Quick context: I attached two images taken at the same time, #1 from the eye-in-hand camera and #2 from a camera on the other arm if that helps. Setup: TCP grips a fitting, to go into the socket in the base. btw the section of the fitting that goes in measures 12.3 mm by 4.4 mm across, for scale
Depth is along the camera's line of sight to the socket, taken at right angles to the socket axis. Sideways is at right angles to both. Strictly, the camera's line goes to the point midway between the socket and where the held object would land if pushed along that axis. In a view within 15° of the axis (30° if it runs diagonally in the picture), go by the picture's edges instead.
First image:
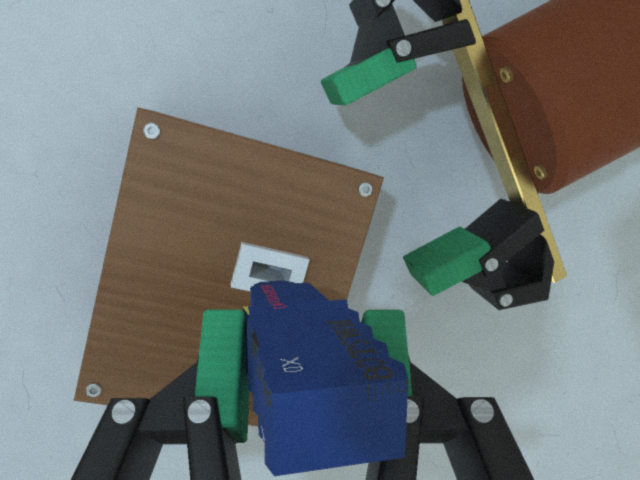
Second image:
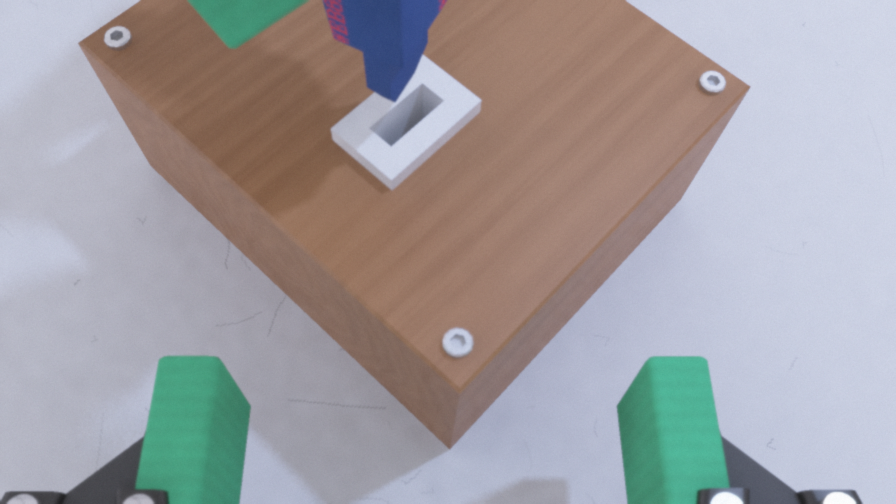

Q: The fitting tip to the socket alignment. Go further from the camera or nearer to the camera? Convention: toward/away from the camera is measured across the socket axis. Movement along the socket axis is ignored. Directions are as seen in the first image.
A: nearer
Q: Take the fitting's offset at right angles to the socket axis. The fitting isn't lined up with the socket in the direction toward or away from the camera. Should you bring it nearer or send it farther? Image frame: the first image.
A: Nearer
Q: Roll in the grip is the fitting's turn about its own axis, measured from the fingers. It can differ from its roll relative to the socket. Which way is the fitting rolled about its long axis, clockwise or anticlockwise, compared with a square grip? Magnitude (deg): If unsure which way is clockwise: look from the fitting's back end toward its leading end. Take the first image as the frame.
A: 0°
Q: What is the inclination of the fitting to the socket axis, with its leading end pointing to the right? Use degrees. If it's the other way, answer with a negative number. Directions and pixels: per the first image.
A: -1
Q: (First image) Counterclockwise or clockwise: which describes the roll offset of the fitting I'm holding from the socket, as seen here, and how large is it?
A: Counterclockwise, 16°.
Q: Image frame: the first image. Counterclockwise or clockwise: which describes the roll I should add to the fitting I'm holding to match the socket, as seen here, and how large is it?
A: Clockwise, 16°.
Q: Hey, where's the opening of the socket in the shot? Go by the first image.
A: [270, 273]
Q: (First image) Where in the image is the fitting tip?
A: [271, 284]
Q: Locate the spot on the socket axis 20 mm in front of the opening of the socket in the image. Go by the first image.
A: [279, 292]
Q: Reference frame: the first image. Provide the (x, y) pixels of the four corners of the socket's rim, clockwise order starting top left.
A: [252, 261], [292, 269], [288, 285], [248, 276]
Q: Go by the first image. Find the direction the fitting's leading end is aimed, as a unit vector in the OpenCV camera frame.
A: [-0.22, -0.22, 0.95]
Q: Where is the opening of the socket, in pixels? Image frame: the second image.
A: [407, 114]
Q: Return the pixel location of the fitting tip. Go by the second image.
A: [398, 85]
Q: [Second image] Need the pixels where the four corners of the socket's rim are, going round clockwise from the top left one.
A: [368, 128], [422, 82], [444, 100], [391, 146]
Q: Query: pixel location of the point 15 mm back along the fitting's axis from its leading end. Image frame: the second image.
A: [395, 25]
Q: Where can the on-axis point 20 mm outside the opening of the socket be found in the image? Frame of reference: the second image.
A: [405, 37]
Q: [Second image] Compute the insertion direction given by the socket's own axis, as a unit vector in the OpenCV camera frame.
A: [-0.03, 0.42, 0.91]
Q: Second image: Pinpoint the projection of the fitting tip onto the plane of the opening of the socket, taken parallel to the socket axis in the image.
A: [399, 107]
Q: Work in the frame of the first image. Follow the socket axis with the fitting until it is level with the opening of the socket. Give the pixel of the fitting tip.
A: [268, 278]
